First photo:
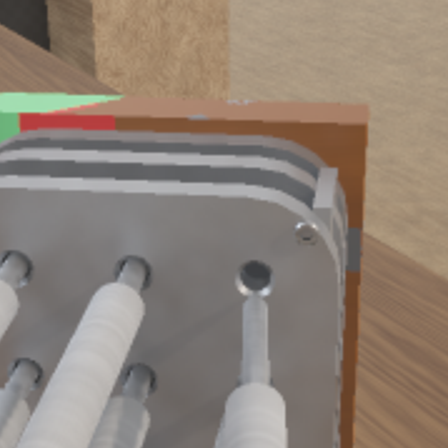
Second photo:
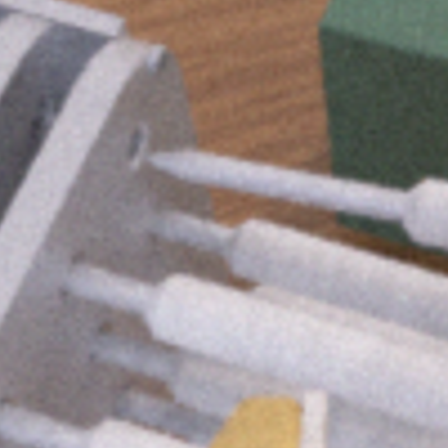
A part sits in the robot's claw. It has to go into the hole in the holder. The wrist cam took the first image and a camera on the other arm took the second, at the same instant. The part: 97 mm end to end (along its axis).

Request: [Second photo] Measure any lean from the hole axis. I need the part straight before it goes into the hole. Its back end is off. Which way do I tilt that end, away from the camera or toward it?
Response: Toward the camera.
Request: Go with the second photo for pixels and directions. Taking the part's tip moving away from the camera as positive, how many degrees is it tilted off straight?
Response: -3°
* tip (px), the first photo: [255, 292]
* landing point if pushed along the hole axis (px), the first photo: [255, 292]
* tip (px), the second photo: [142, 156]
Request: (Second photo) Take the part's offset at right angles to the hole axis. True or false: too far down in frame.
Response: True
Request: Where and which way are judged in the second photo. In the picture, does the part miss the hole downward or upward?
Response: It misses downward in the picture.
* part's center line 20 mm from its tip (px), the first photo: [255, 349]
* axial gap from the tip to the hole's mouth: 0.2 mm
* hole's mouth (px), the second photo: [138, 147]
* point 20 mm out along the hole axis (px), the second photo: [279, 189]
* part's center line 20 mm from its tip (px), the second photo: [287, 184]
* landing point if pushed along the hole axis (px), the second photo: [141, 156]
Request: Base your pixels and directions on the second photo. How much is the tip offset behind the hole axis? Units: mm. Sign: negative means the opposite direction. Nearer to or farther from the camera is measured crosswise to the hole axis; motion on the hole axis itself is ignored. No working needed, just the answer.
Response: 2.2
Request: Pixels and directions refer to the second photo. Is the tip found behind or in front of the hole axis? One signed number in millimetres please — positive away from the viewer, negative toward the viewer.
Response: 2.2
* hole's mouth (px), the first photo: [255, 279]
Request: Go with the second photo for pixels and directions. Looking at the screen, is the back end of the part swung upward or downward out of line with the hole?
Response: upward
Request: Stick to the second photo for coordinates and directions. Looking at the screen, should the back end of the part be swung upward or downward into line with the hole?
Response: downward
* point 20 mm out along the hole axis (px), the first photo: [240, 334]
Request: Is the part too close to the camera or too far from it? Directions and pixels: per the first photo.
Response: Too far
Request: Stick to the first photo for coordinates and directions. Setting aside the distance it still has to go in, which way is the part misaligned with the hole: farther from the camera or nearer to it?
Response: Farther
